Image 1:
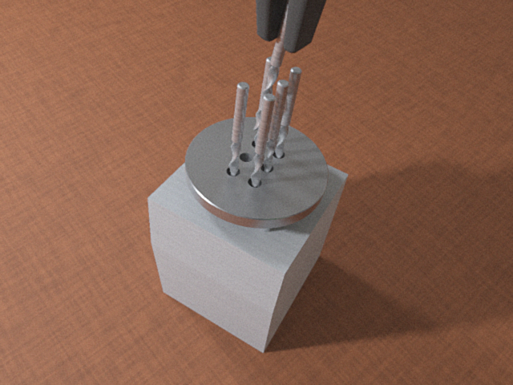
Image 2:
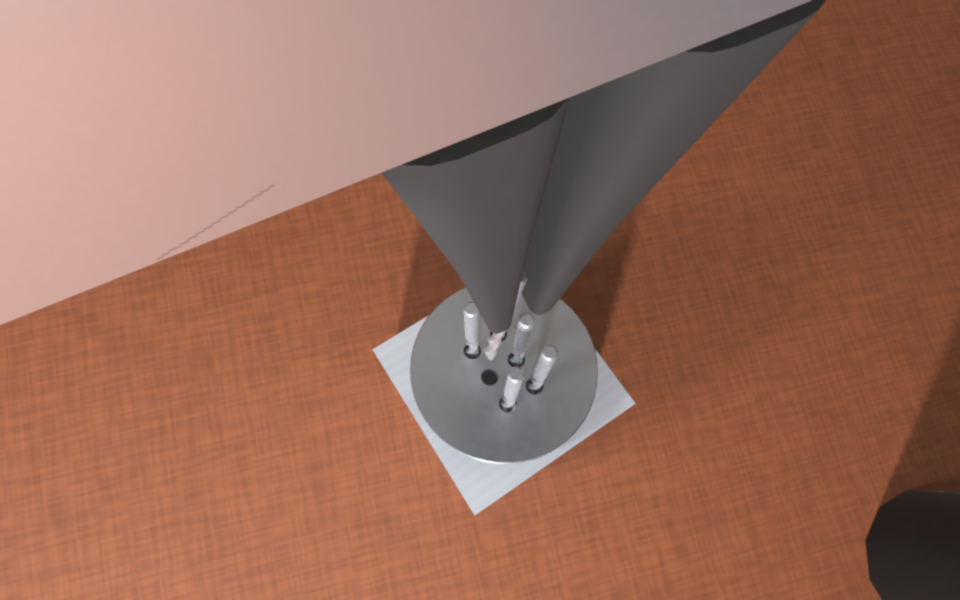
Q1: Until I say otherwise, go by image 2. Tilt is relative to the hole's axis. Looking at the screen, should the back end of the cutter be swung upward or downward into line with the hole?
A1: downward
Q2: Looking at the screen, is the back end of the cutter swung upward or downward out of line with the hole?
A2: upward
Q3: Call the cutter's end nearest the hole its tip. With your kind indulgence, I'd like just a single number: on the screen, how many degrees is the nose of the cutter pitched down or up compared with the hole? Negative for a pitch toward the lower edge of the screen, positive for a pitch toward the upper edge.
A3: -3°
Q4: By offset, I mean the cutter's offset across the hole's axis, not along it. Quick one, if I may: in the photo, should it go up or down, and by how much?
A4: Down, 4.2 mm
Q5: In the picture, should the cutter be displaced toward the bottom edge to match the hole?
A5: Yes
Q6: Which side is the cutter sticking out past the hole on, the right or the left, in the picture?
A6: left
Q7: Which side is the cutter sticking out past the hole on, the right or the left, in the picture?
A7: left
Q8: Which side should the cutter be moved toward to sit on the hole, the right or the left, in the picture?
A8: right
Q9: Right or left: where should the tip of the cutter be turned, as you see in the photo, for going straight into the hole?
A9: right
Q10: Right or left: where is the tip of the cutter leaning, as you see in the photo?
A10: left
